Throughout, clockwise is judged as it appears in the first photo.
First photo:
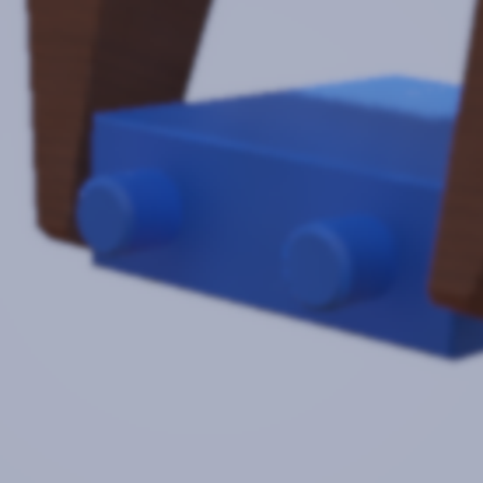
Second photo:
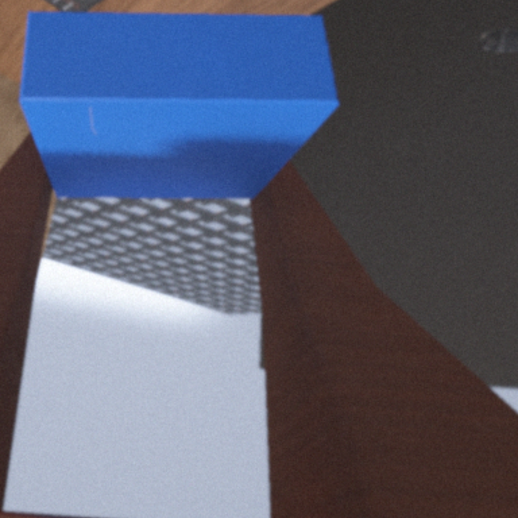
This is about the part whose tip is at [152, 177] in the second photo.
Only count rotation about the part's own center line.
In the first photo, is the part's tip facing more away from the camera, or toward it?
Toward

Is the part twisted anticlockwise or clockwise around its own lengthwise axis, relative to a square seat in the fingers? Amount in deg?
4° clockwise

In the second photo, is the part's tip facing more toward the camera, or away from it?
Away
